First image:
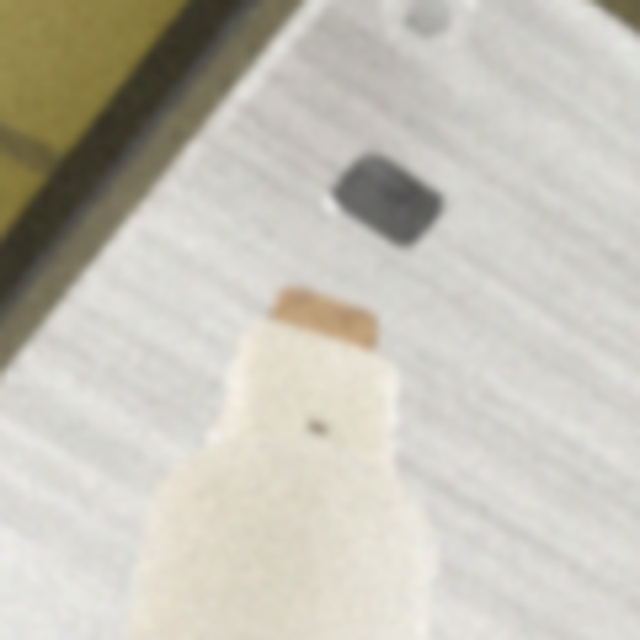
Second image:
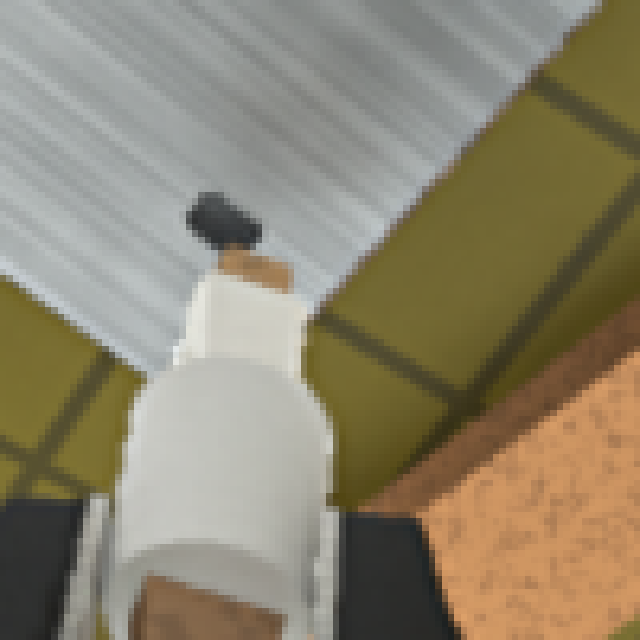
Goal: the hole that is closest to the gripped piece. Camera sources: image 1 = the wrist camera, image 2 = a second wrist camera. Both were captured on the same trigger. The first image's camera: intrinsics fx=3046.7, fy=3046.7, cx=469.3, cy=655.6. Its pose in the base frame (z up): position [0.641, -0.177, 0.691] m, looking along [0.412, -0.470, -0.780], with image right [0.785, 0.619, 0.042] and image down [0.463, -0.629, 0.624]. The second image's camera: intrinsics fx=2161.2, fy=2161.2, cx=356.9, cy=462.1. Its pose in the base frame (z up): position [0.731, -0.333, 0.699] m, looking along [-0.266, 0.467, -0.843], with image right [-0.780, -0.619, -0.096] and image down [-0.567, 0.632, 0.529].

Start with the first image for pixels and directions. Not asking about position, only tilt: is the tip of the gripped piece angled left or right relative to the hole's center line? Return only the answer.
Right
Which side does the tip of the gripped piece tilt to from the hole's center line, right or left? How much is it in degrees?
Right, 4.0°
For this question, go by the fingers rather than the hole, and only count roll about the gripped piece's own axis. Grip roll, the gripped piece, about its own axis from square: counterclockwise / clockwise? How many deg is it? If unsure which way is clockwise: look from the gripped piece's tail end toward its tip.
Clockwise, 18.3°
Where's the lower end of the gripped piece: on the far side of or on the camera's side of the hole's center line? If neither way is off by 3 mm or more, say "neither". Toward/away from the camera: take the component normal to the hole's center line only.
neither
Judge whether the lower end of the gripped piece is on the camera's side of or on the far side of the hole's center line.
Far side
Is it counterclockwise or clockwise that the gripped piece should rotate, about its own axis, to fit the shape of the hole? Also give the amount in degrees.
Clockwise, 17.6°
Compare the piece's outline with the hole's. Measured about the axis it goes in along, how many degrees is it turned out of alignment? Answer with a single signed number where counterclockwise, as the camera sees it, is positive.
+17.6 degrees
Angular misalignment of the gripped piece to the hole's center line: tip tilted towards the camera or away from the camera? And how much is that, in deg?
Away, 3.3°
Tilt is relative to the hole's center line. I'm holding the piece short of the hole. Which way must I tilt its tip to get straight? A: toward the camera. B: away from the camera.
A
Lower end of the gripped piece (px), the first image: (321, 327)
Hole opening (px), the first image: (388, 203)
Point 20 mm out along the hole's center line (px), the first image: (395, 386)
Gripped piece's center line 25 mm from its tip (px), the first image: (288, 565)
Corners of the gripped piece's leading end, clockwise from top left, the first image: (282, 278), (384, 313), (359, 374), (258, 340)
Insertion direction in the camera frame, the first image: [-0.04, -0.62, 0.78]
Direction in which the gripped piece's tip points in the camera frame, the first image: [0.03, -0.58, 0.81]
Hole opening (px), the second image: (223, 228)
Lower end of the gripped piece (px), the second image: (252, 275)
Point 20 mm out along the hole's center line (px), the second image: (186, 337)
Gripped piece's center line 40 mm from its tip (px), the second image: (213, 573)
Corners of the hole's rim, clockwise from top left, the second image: (209, 188), (268, 232), (237, 268), (179, 224)
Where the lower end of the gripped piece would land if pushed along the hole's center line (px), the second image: (270, 215)
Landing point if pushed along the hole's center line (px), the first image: (320, 226)
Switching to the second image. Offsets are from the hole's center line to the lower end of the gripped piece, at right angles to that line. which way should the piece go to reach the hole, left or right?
left
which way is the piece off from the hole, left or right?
right
